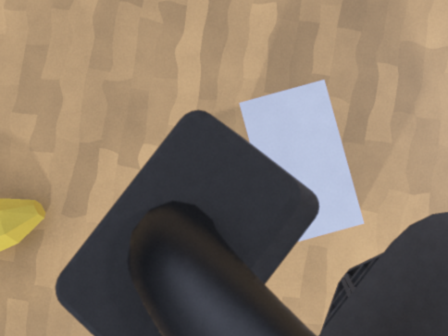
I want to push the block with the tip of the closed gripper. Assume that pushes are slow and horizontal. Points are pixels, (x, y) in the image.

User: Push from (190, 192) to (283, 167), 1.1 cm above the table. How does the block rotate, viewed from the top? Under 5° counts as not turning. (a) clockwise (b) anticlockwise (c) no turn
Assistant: c
